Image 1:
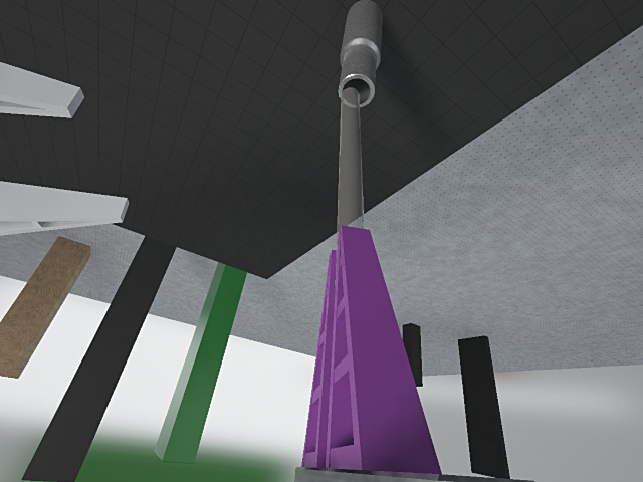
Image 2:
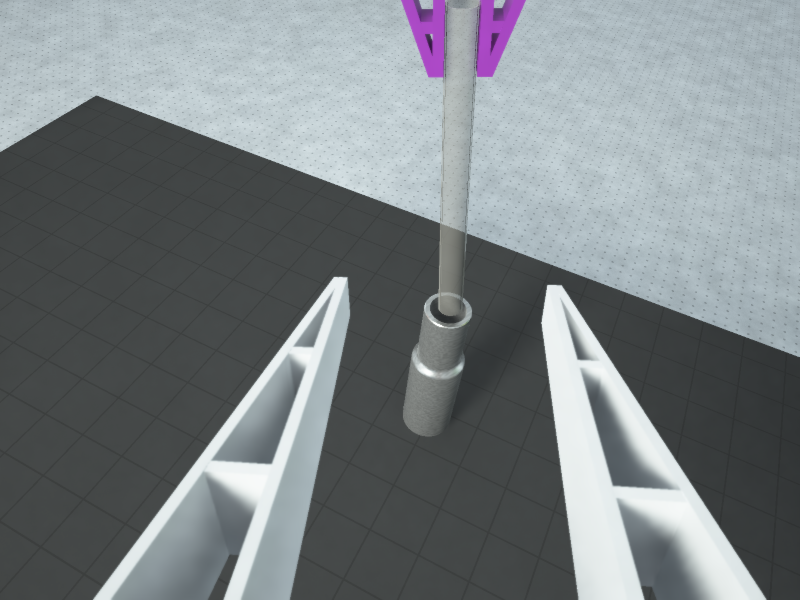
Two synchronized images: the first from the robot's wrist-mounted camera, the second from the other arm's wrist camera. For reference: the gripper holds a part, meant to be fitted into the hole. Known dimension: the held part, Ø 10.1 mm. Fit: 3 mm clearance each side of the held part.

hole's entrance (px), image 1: (356, 92)
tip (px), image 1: (350, 96)
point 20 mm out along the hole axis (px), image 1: (353, 114)
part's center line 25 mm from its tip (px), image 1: (350, 121)
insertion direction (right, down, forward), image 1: [0.13, -0.85, 0.52]
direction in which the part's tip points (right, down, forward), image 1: [0.05, -0.80, 0.60]
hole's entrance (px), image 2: (448, 309)
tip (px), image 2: (450, 307)
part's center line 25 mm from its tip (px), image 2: (452, 262)
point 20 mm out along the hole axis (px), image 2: (454, 277)
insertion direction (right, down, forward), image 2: [-0.07, 0.67, 0.74]
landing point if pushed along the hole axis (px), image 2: (448, 314)
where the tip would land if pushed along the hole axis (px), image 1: (350, 91)

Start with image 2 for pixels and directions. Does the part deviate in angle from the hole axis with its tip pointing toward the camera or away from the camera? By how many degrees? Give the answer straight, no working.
2° toward

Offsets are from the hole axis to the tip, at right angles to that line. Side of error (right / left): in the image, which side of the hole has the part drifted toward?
Right

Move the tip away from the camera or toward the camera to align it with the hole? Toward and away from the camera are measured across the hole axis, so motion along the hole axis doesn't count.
away

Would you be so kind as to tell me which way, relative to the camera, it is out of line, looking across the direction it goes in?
Toward the camera

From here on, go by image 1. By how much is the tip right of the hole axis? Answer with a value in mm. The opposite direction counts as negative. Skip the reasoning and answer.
-3
